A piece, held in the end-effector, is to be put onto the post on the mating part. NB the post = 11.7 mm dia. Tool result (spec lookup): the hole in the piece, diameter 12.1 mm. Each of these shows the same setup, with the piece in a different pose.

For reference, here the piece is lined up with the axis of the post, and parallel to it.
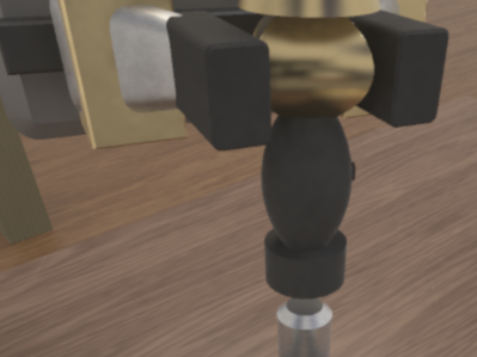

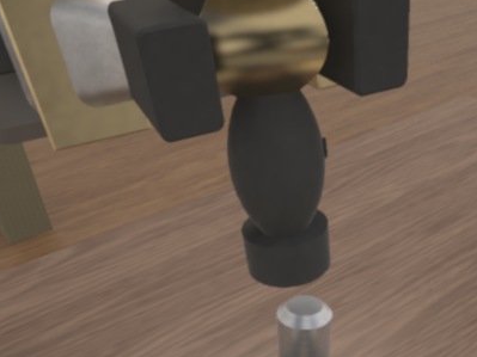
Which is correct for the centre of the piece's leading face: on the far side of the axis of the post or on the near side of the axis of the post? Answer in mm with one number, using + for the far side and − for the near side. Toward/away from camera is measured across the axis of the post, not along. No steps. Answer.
-3

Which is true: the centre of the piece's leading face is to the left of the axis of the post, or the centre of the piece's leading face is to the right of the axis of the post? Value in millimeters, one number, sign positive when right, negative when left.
-3

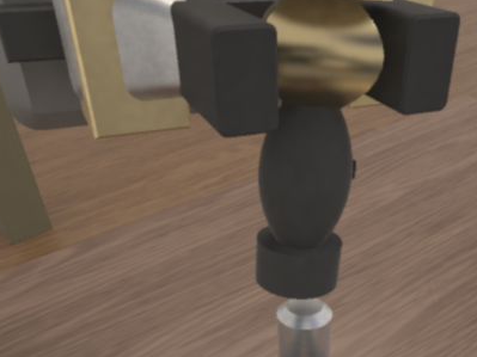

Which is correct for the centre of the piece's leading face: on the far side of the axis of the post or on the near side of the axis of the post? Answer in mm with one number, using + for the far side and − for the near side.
-4

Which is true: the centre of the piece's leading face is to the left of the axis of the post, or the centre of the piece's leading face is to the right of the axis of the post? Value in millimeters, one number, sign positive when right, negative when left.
-2

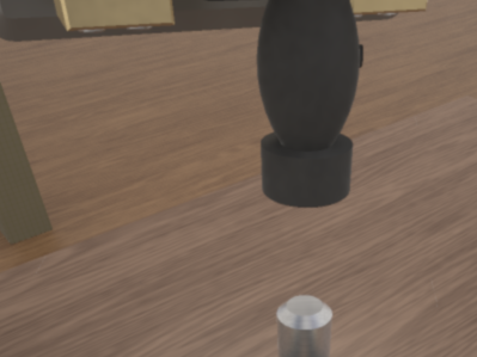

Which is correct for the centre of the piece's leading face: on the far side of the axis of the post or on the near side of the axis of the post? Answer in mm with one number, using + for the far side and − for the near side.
0

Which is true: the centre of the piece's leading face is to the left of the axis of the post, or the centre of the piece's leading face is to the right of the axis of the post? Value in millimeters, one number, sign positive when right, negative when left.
0

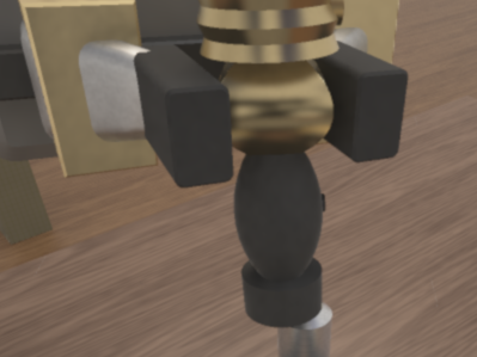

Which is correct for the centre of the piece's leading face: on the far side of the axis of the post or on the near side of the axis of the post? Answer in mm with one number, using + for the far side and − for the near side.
-2

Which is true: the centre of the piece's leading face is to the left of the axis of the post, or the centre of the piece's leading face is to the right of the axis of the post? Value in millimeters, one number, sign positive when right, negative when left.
-4

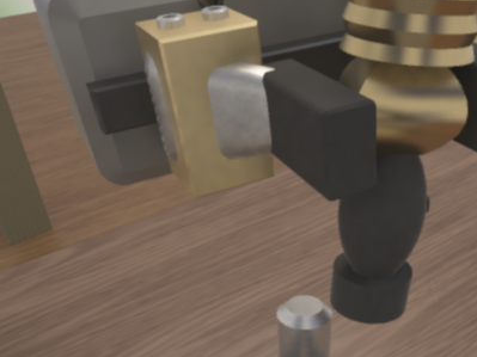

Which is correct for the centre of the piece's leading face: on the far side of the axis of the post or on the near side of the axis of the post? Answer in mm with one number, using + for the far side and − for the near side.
1

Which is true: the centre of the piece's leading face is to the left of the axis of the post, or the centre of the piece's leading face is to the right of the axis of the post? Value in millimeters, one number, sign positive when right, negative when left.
13

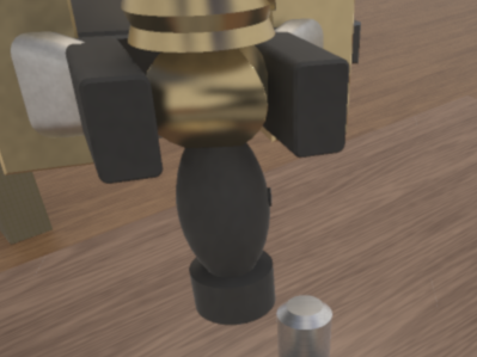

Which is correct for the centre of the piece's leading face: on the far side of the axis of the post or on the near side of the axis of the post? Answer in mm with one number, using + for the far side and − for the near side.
-3

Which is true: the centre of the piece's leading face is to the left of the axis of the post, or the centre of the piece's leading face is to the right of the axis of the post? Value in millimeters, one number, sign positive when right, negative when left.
-14
